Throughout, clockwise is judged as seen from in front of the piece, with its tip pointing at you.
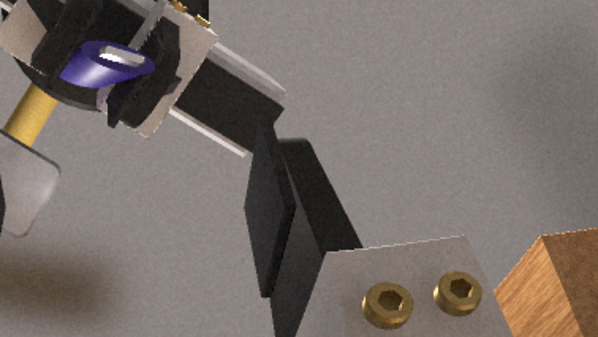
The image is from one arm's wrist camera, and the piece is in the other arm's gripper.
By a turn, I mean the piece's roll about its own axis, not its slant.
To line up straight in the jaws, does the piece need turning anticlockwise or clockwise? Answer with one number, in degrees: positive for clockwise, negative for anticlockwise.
15.6
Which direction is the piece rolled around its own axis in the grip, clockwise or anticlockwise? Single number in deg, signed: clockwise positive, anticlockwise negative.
-15.6
